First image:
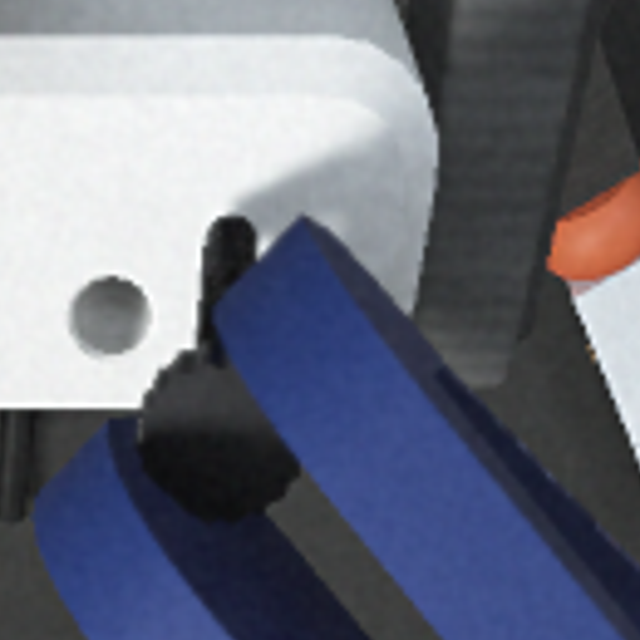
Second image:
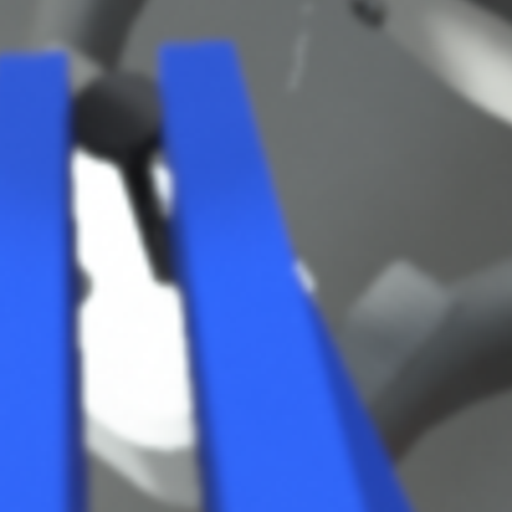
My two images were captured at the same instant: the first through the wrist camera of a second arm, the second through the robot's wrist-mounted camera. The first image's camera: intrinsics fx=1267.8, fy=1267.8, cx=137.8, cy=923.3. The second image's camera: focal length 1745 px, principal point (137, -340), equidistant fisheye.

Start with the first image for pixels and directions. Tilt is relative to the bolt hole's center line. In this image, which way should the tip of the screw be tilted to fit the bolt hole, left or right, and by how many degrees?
Left, 4 degrees
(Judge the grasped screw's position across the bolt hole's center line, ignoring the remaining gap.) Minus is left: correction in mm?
-7 mm
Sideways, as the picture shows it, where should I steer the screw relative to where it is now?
Further left
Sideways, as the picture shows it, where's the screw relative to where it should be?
Too far right
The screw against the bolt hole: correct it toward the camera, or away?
away
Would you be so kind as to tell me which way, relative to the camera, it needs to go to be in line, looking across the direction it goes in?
Away from the camera
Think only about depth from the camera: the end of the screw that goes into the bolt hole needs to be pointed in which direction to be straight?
Toward the camera
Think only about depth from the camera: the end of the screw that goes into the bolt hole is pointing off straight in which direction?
Away from the camera
